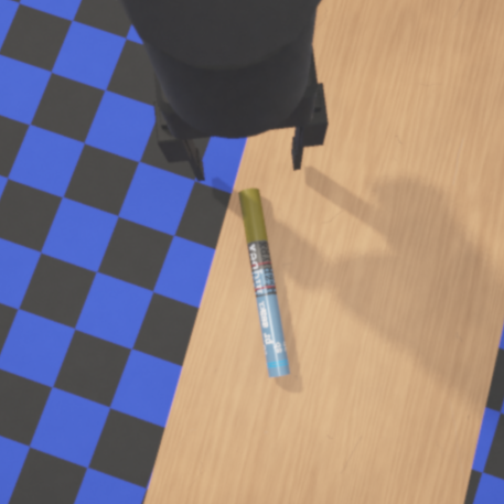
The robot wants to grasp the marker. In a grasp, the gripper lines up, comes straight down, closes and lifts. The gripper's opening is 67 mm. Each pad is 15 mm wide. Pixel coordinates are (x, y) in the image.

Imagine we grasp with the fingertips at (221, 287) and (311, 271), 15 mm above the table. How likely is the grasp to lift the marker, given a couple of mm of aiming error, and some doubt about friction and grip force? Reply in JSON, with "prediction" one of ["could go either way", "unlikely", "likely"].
{"prediction": "unlikely"}
